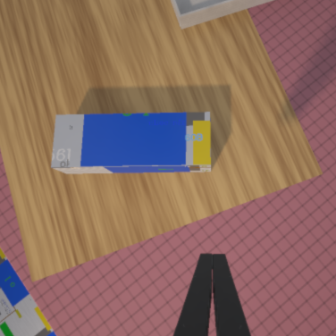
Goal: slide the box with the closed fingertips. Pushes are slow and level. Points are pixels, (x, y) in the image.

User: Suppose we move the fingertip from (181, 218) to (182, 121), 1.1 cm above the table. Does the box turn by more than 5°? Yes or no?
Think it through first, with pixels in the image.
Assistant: In the image, it goes mostly up.
The center of mass is at (135, 144).
The push's line passes right of the center of mass.
Pushing up, right of the center of mass, turns it counterclockwise.
Answer: Yes
